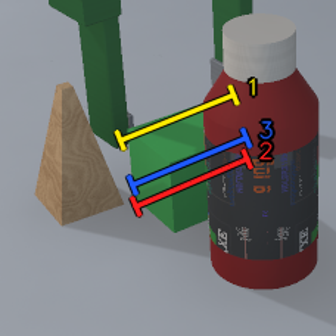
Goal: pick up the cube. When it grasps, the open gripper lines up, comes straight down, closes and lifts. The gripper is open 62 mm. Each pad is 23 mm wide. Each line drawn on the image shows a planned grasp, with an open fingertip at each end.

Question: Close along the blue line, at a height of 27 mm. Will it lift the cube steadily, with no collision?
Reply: Yes.
